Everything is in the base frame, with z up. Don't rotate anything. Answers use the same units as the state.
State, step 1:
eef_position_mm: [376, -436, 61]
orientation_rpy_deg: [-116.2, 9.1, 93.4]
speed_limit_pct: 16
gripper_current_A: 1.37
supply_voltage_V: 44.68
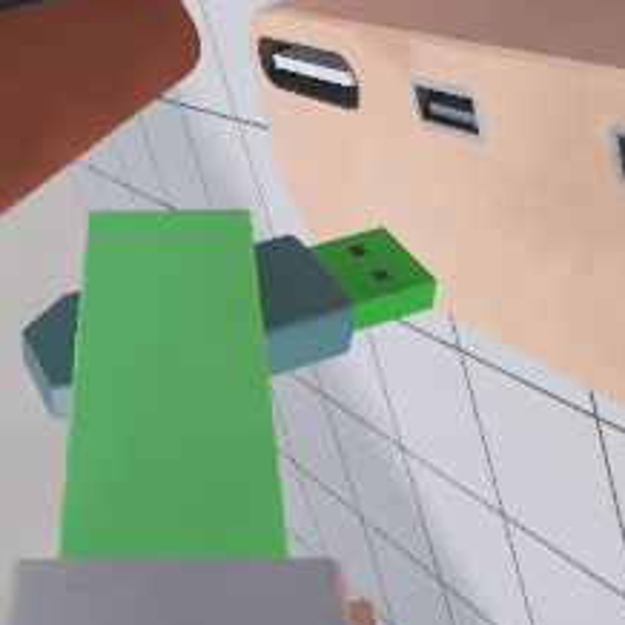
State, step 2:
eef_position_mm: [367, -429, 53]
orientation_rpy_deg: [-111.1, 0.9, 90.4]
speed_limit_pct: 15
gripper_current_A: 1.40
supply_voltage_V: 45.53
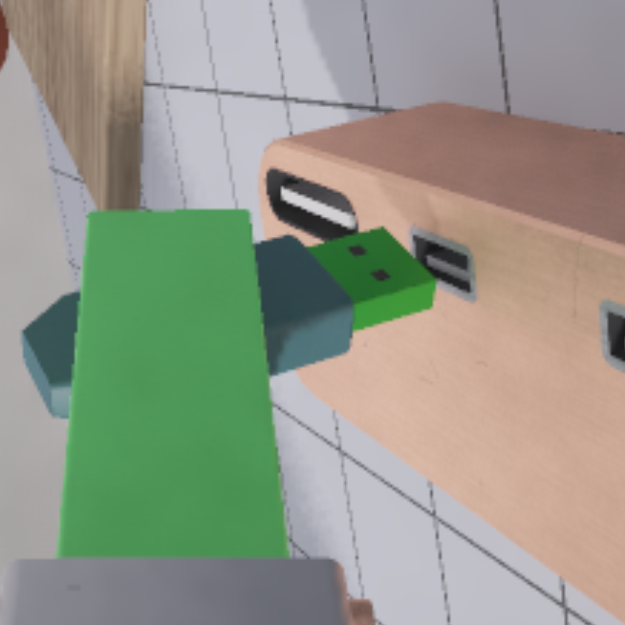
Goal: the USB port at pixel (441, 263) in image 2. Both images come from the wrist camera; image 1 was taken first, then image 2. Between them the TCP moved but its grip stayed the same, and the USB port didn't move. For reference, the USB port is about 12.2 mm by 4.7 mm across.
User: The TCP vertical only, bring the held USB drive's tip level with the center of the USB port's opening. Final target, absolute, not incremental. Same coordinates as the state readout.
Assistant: [367, -429, 50]
